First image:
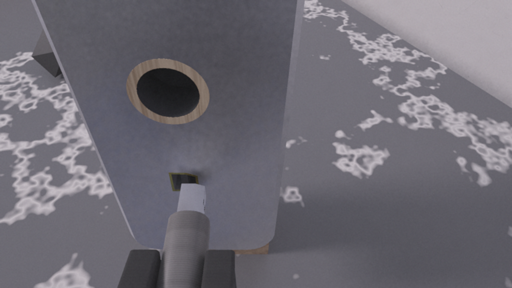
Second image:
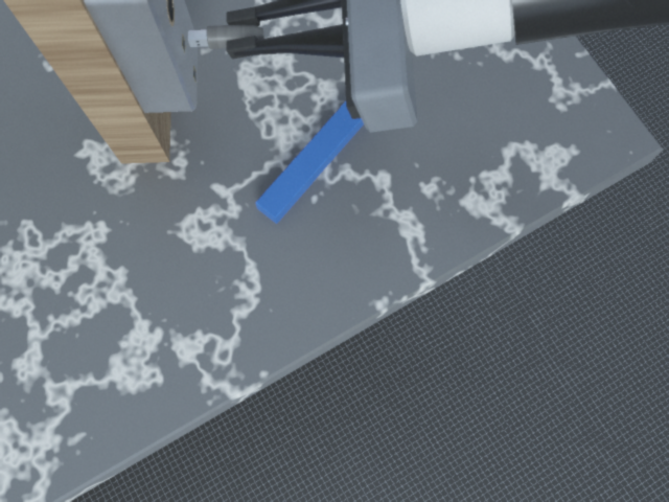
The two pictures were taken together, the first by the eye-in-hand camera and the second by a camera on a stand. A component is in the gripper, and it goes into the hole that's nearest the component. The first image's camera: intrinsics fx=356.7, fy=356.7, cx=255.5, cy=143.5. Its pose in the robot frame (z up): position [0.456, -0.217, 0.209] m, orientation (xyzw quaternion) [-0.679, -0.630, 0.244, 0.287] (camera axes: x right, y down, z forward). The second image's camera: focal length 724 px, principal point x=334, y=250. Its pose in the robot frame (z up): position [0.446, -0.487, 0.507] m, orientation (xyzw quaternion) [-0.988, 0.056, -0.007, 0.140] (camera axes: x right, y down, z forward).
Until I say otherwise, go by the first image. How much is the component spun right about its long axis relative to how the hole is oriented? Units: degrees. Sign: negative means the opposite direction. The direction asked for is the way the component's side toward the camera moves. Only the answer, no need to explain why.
0
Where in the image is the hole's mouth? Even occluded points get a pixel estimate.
x=184, y=182
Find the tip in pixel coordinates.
x=194, y=190
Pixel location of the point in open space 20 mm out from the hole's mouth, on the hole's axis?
x=175, y=236
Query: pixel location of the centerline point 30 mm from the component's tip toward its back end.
x=182, y=281
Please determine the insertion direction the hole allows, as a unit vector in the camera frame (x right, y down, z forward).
[-0.01, -0.72, 0.70]
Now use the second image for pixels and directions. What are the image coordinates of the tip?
x=188, y=38
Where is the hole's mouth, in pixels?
x=183, y=43
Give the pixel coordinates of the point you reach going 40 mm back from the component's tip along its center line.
x=253, y=36
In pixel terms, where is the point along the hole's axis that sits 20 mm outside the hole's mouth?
x=216, y=41
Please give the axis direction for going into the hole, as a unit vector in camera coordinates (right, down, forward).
[-1.00, 0.04, -0.01]
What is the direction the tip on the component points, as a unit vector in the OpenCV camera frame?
[-1.00, 0.04, -0.01]
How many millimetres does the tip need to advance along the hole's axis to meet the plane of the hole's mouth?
3 mm
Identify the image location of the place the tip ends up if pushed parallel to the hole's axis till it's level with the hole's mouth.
x=183, y=38
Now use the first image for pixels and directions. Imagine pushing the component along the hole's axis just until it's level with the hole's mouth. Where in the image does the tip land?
x=195, y=183
